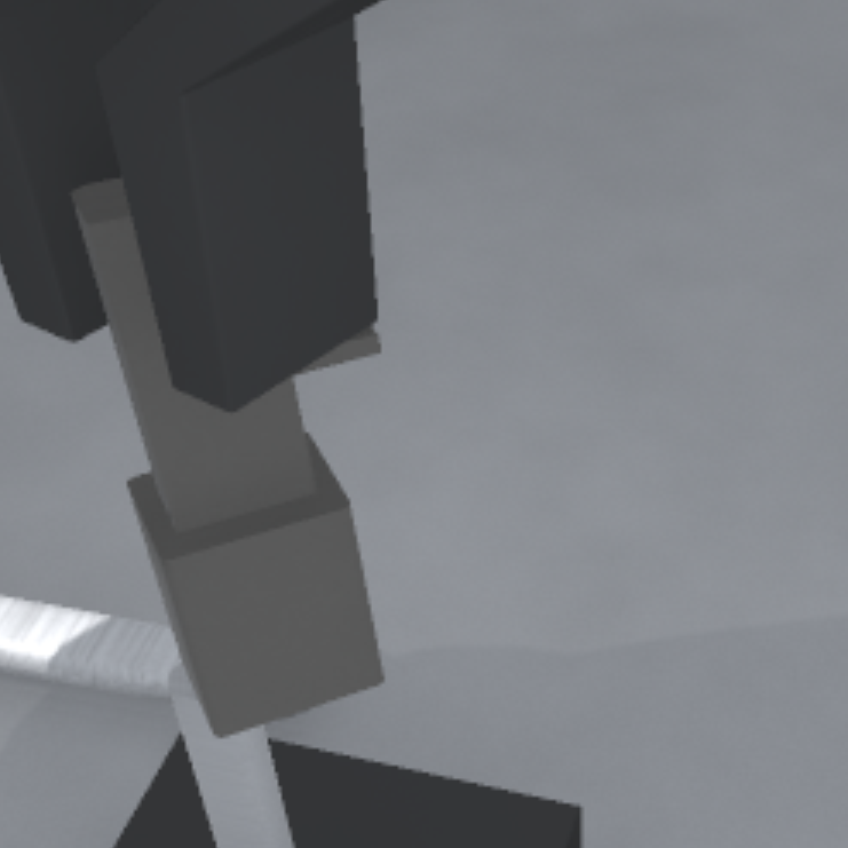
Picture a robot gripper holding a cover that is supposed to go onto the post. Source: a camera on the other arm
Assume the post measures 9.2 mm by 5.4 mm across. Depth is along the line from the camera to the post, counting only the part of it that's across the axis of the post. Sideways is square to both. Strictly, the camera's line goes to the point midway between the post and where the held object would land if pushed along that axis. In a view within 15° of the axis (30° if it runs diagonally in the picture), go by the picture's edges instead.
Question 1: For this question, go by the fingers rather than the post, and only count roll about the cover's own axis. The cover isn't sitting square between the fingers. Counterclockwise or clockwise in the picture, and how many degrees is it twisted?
Clockwise, 29°
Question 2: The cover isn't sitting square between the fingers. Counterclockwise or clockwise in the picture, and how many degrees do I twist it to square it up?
Counterclockwise, 29°
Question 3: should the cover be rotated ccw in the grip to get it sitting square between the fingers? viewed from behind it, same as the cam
yes
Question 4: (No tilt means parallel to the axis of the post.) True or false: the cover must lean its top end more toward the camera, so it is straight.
True
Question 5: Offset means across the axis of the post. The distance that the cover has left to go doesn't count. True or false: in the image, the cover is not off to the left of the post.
True
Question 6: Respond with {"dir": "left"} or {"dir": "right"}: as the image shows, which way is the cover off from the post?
{"dir": "right"}
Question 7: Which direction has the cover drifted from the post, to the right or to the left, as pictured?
It has drifted to the right.
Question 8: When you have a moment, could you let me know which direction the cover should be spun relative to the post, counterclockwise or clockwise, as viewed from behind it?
Clockwise
